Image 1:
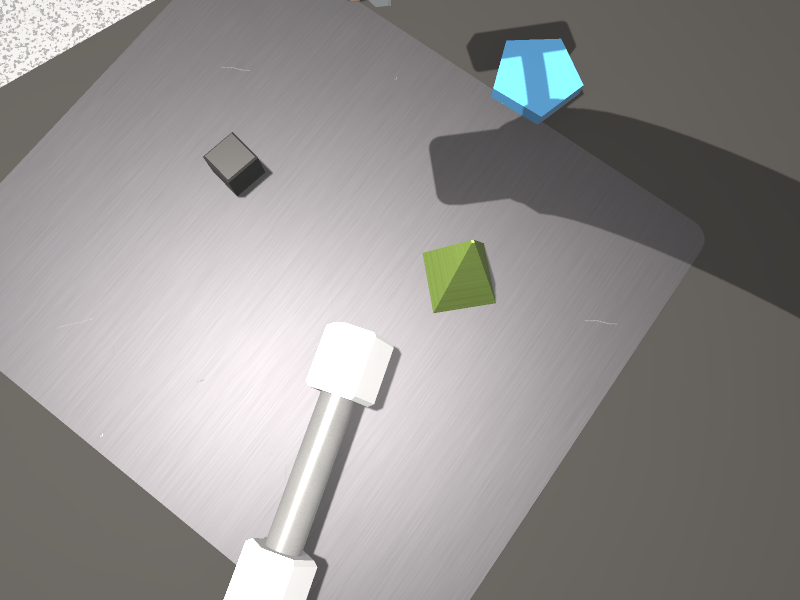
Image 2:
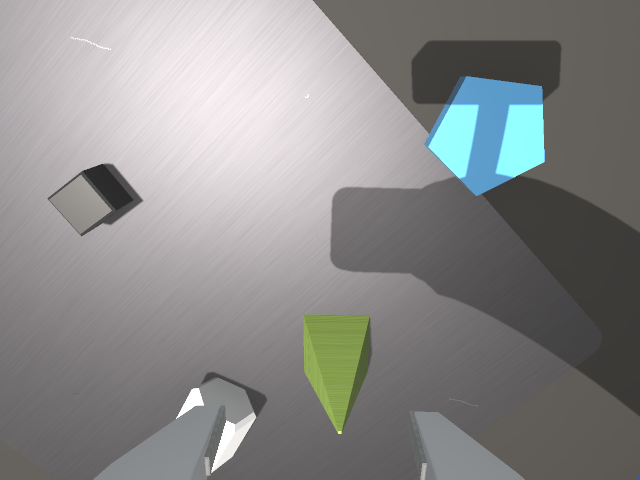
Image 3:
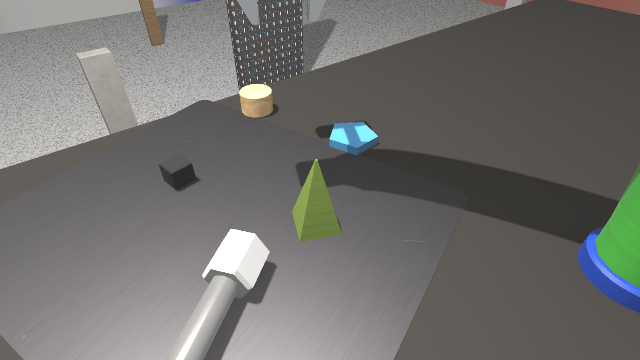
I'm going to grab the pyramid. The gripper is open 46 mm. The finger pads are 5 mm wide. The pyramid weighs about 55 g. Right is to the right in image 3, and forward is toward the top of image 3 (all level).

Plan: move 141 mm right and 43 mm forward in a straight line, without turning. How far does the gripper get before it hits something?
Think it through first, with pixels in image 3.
Path of the gripper's tip: (284, 22) to (421, 10)
Height above the table: 183 mm to 183 mm
Nothing is in the way.
Answer: All the way
